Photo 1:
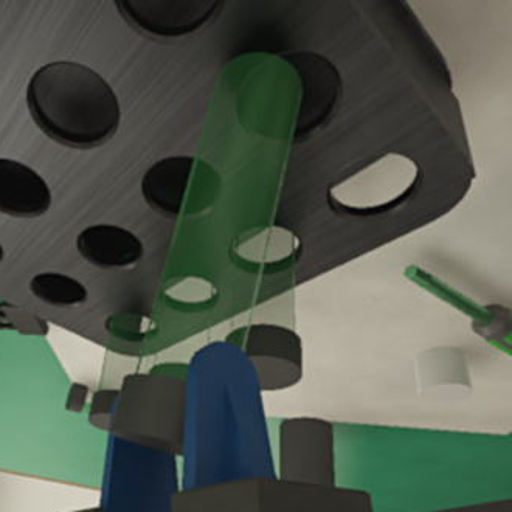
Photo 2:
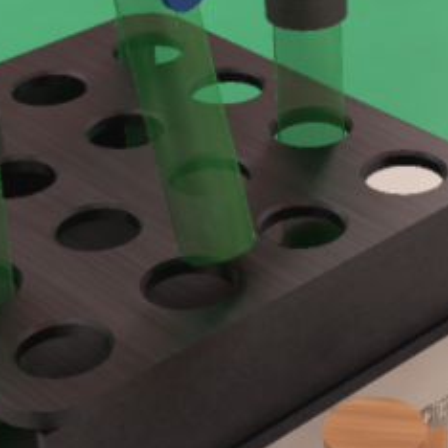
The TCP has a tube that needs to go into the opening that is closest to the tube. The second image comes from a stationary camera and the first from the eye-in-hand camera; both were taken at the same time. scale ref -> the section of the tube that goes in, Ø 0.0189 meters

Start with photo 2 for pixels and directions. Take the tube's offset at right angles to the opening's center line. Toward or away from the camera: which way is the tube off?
Away from the camera
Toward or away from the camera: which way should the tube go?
Toward the camera
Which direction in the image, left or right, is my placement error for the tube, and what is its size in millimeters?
Right, 8 mm
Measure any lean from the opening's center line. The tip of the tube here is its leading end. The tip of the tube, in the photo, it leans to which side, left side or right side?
right
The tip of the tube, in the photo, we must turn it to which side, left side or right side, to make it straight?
left
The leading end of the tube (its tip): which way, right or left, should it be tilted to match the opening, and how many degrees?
Left, 9°
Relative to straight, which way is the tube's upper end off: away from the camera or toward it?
Its upper end is off away from the camera.
